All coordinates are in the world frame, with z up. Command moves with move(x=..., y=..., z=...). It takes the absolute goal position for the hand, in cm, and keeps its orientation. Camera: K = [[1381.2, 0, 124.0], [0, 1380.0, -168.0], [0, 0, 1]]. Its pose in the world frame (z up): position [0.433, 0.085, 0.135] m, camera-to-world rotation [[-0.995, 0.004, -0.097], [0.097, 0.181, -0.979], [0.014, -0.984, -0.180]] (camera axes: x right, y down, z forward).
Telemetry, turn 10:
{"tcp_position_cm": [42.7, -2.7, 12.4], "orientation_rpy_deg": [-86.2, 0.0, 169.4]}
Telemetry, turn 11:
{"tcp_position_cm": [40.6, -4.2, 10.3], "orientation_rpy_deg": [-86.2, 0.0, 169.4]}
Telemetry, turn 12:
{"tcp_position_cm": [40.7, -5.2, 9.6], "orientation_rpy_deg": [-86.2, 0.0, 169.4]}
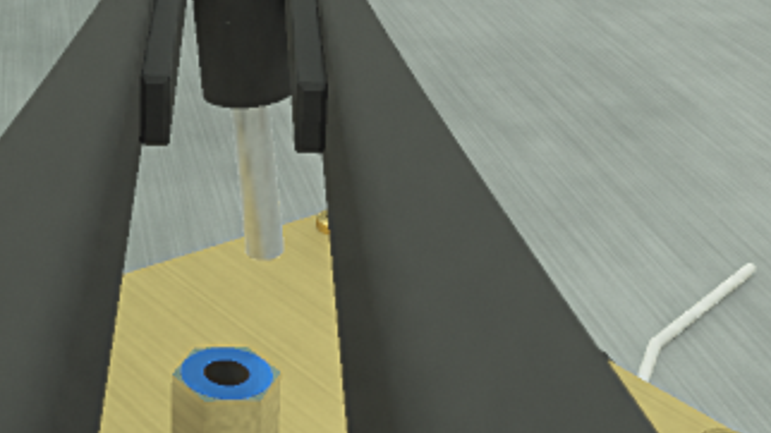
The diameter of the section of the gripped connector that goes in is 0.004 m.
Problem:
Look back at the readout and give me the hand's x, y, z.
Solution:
[40.7, -5.2, 9.6]

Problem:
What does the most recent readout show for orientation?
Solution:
[-86.2, 0.0, 169.4]
